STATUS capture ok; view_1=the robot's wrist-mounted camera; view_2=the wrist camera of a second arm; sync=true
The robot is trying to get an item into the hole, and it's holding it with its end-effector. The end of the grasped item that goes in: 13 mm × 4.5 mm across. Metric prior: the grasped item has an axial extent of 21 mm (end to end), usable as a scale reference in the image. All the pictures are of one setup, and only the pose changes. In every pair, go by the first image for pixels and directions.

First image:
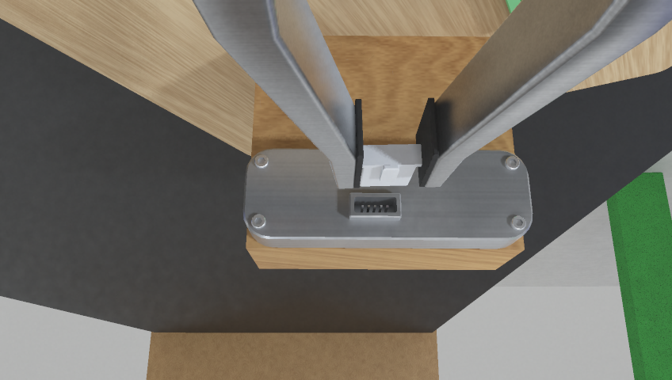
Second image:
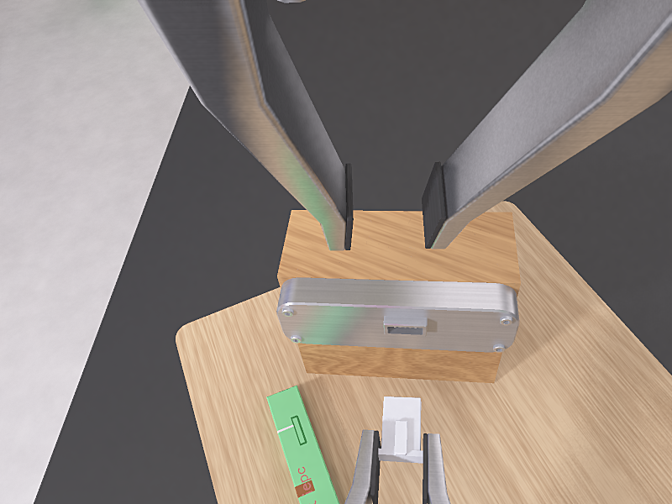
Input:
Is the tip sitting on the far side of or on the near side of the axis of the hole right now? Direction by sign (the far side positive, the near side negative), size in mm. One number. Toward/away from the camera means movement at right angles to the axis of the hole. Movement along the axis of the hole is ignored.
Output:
-1.5
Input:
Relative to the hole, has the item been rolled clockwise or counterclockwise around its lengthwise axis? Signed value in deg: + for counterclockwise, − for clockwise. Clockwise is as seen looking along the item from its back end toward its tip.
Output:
1.4
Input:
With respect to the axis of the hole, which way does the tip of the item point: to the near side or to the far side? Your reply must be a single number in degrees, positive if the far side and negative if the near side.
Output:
5.0
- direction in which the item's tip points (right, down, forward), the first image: [0.00, 0.24, 0.97]

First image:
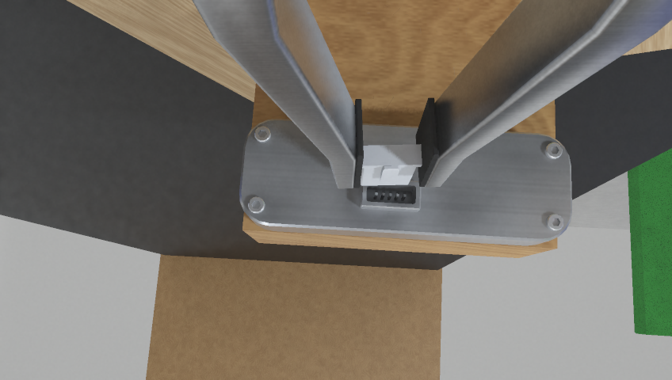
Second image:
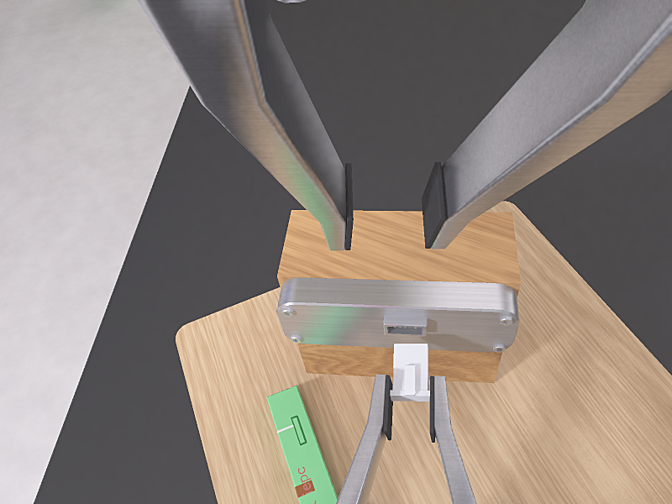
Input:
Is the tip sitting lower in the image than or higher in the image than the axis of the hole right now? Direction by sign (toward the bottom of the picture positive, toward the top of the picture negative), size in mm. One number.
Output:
-3.5
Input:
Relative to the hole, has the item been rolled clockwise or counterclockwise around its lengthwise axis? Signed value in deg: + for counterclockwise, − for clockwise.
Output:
4.5
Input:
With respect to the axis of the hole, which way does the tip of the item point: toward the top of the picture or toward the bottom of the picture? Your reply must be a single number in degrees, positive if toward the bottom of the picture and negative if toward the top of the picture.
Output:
1.6
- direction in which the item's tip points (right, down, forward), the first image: [0.01, 0.22, 0.97]

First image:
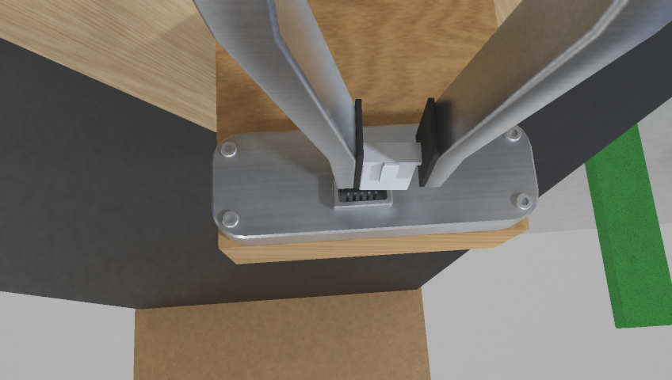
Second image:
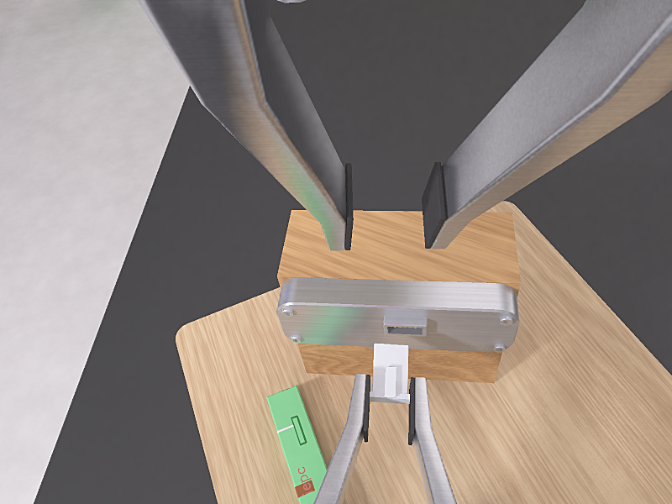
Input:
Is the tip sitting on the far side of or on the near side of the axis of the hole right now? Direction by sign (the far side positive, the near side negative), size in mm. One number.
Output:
2.5
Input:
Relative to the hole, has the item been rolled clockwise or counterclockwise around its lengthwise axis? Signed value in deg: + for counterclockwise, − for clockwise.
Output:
-3.8
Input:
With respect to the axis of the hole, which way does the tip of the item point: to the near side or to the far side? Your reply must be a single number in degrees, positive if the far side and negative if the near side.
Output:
-3.3
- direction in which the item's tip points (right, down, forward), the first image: [-0.01, 0.32, 0.95]
